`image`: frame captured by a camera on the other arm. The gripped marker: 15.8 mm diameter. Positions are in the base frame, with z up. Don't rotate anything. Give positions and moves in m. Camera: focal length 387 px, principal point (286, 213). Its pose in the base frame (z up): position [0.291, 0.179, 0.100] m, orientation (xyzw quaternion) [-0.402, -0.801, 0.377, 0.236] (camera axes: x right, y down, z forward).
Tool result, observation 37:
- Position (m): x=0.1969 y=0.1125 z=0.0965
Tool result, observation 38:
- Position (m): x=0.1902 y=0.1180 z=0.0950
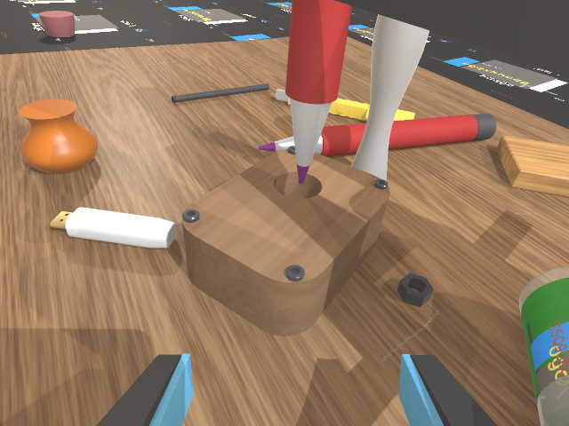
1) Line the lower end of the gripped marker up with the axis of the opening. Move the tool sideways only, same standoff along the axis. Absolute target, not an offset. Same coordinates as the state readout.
x=0.1879 y=0.1155 z=0.0950
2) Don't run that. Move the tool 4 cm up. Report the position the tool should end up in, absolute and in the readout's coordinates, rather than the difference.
x=0.1902 y=0.1180 z=0.1350
